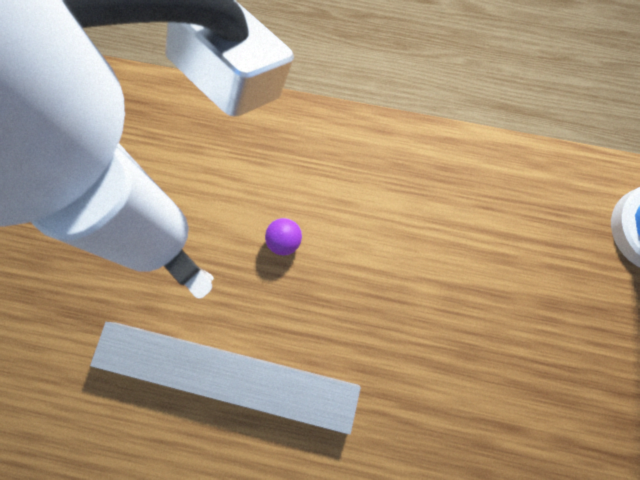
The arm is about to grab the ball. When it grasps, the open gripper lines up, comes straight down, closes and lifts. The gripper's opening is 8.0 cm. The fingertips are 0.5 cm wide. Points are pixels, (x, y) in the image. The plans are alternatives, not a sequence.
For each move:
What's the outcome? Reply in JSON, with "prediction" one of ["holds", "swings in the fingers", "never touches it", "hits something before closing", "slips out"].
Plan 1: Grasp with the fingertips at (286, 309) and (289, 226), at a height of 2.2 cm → {"prediction": "hits something before closing"}
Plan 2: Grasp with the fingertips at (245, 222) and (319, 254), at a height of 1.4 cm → {"prediction": "holds"}
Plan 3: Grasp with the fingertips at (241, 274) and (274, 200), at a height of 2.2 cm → {"prediction": "never touches it"}
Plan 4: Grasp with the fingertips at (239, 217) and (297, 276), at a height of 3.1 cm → {"prediction": "never touches it"}
